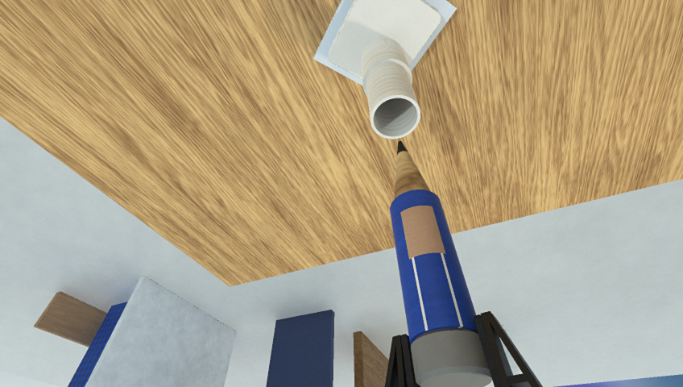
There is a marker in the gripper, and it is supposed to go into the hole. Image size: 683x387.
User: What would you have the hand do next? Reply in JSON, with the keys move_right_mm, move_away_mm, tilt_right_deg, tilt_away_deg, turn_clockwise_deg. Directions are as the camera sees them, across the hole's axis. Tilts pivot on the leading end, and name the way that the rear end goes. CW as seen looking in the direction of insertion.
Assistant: {"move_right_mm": 0.3, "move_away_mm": 0.9, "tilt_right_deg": 0, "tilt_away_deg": 0, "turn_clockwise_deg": 0}
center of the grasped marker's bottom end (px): (400, 142)
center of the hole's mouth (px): (395, 118)
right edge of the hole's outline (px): (417, 112)
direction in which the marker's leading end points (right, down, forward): [0.00, -0.70, 0.71]
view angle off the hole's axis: 33°
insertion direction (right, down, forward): [0.00, -0.70, 0.71]
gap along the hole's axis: 22 mm
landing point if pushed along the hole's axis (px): (394, 116)
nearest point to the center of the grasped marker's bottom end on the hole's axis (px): (400, 143)
